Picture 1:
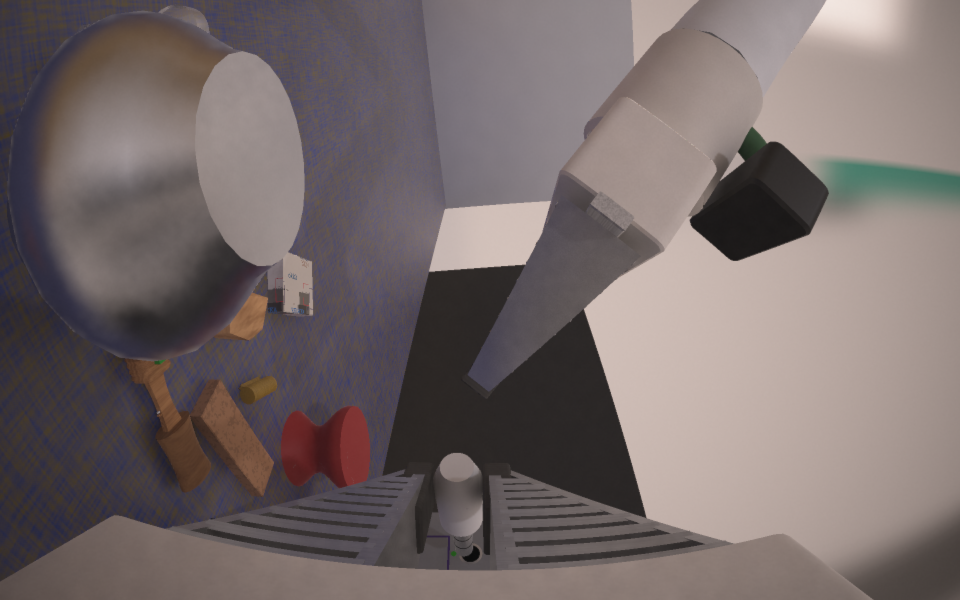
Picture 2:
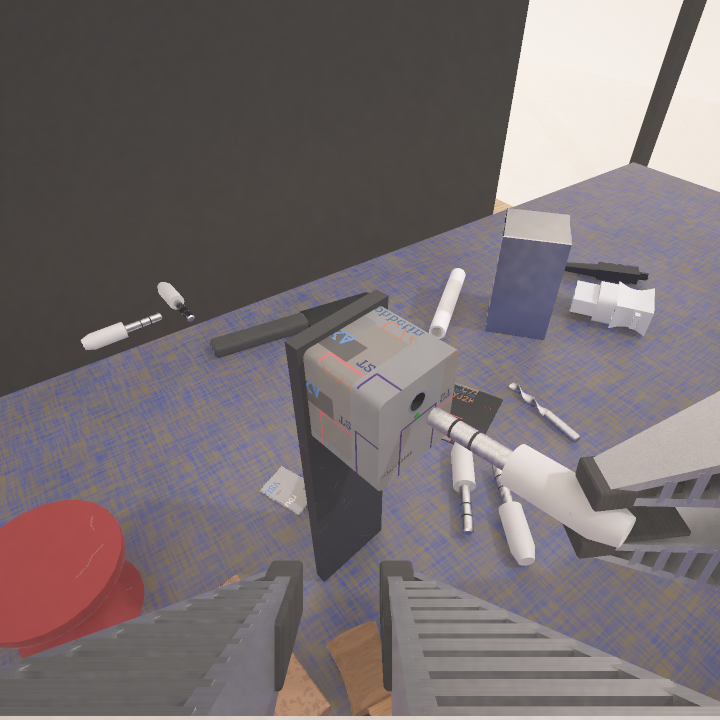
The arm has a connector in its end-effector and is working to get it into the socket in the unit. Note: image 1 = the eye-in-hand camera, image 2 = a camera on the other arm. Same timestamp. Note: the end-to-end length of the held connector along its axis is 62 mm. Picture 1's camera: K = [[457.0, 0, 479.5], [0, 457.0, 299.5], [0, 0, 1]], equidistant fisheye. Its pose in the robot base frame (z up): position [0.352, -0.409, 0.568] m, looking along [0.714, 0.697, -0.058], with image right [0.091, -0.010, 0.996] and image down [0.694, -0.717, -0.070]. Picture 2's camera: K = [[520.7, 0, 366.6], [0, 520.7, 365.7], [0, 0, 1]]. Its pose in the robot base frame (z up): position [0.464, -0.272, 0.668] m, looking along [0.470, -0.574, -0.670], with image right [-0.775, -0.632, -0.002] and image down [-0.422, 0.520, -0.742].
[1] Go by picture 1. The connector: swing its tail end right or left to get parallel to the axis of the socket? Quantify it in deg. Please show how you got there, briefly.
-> Tip at (464, 549)
50 mm back along its center line: (458, 488)
If it were straight, that would be at (441, 490)
The difference has a component of 16.5 px right
At about 3.71 px/mm, that's 16.5 / 3.71 = 4.4 mm
Its tail end leans asin(4.4 / 50) = 5° that way, so its tip points left
So: left, 5 degrees
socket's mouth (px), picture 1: (470, 553)
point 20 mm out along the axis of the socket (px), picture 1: (464, 535)
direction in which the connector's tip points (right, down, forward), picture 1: [0.00, 0.77, 0.64]
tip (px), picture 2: (431, 414)
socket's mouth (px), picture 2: (417, 401)
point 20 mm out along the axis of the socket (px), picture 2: (468, 436)
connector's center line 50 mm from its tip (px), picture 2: (580, 505)
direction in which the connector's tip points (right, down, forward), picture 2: [-0.70, -0.41, 0.59]
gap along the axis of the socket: 5.6 mm
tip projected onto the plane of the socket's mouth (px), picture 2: (417, 405)
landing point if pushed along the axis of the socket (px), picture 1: (465, 553)
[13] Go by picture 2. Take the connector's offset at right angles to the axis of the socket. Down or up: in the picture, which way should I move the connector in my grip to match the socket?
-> up
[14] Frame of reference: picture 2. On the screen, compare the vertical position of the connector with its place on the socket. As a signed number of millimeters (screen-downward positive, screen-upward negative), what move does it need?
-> -1.1 mm
